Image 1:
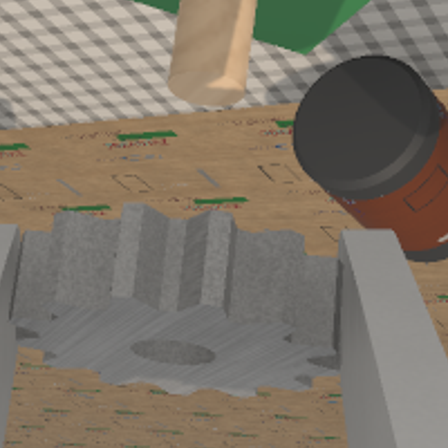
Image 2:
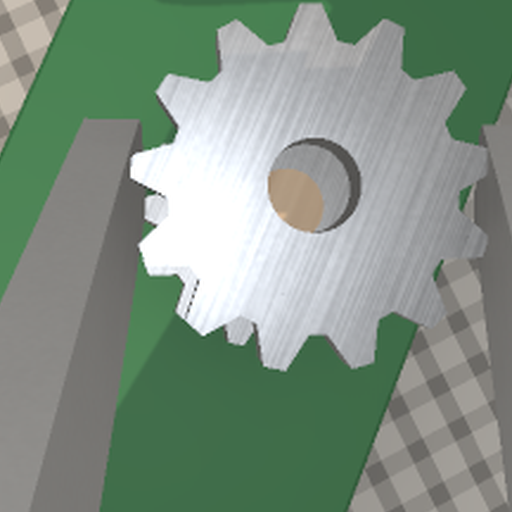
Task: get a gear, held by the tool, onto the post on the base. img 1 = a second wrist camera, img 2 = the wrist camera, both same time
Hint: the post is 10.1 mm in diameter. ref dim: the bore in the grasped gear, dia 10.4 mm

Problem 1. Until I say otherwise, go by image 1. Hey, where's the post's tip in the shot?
(206, 89)

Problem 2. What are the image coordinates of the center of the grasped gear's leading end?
(182, 267)

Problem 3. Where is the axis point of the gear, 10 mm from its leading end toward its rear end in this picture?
(173, 345)

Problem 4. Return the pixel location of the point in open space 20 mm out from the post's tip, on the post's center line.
(185, 234)

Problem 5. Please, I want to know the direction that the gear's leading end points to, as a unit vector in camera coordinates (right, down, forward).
[0.11, -0.91, 0.39]

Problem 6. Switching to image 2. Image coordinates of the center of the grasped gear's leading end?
(305, 188)

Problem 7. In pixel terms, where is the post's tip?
(286, 206)

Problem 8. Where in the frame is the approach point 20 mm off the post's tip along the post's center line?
(303, 196)

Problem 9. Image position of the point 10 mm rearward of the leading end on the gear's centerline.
(314, 185)

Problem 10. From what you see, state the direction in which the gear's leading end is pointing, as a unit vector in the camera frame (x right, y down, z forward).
[-0.10, 0.12, 0.99]

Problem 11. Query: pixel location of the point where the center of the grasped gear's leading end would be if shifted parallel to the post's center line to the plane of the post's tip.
(285, 201)

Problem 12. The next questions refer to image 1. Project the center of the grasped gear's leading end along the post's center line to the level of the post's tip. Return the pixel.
(207, 91)

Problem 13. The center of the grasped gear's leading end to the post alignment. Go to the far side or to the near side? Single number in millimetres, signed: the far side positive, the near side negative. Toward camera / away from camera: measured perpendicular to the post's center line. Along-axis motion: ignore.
-0.7

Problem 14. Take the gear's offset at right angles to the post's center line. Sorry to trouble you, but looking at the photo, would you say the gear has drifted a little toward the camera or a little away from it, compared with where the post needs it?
away

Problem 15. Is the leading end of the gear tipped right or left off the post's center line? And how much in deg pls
1.4 deg left

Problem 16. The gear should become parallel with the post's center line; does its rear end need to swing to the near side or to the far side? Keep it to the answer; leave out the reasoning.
Far side

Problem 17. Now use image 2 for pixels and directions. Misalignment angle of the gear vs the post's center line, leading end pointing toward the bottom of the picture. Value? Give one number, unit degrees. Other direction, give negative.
-1.8

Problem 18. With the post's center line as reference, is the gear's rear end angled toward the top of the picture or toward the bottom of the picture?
Down
